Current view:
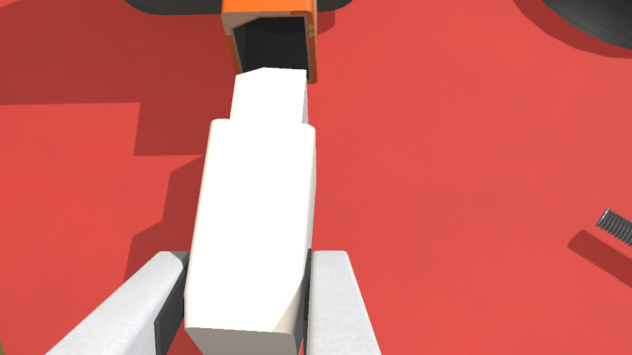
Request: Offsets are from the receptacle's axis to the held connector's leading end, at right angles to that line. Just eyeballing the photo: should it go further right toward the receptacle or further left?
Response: It should go further left.

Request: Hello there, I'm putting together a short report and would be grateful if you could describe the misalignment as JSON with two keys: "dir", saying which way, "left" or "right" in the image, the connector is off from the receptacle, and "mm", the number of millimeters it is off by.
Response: {"dir": "right", "mm": 1}

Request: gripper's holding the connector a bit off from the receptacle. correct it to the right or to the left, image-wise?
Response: to the left

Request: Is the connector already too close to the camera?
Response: No

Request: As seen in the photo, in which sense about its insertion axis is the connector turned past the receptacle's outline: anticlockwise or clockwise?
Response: clockwise

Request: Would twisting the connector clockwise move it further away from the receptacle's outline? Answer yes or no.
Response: Yes

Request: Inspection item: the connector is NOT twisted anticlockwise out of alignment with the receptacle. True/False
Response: True

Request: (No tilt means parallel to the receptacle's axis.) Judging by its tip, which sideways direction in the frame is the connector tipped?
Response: Right
